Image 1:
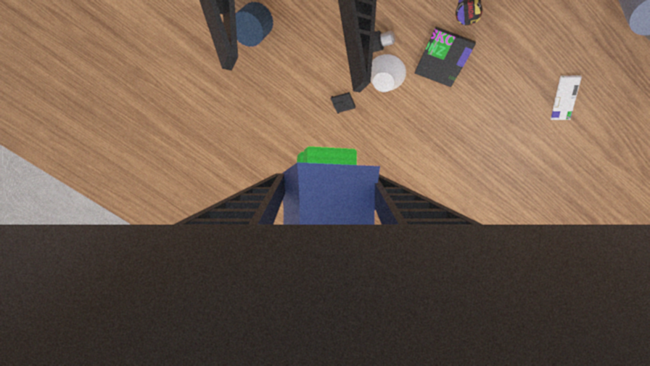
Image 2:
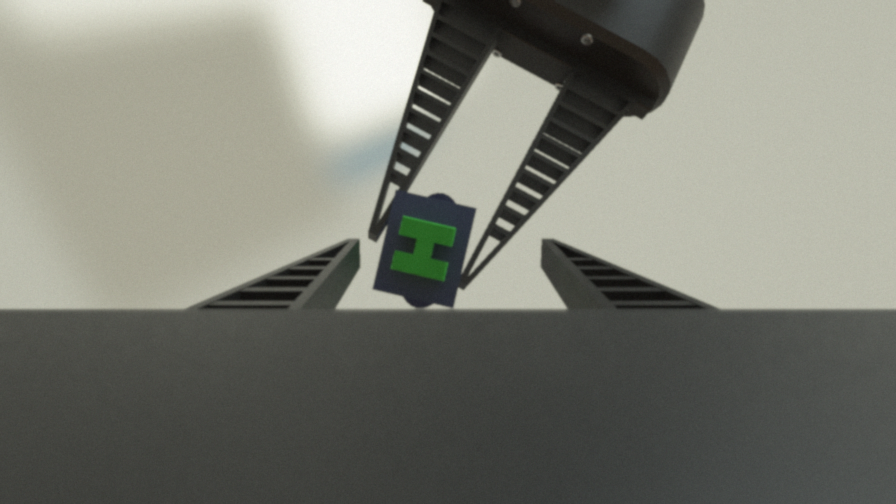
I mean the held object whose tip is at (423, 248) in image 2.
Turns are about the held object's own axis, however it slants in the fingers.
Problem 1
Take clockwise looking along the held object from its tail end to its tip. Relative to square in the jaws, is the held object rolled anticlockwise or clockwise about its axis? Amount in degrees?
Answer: 15.4° clockwise
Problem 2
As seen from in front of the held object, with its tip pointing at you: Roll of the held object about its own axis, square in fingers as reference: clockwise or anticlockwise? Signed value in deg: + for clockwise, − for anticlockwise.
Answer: -15.4
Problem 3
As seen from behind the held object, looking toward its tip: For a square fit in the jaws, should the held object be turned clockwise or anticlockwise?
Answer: anticlockwise
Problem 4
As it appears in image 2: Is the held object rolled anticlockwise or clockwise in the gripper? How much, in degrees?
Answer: 15.4° anticlockwise
